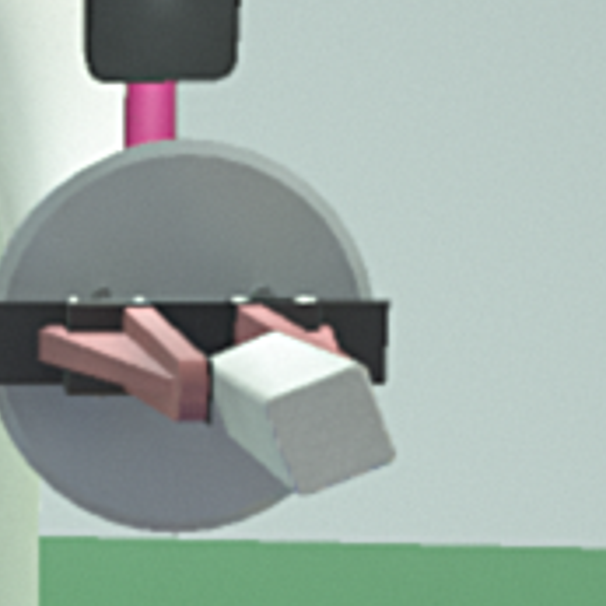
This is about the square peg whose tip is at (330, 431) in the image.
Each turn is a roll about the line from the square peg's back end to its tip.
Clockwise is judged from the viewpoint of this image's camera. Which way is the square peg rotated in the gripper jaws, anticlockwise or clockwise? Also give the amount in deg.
22 degrees anticlockwise
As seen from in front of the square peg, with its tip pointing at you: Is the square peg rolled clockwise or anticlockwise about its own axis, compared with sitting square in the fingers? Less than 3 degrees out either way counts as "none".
anticlockwise
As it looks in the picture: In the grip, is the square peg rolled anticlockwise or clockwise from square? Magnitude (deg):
22 degrees anticlockwise
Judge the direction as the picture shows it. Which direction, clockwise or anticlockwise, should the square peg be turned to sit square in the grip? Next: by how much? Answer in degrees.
22 degrees clockwise
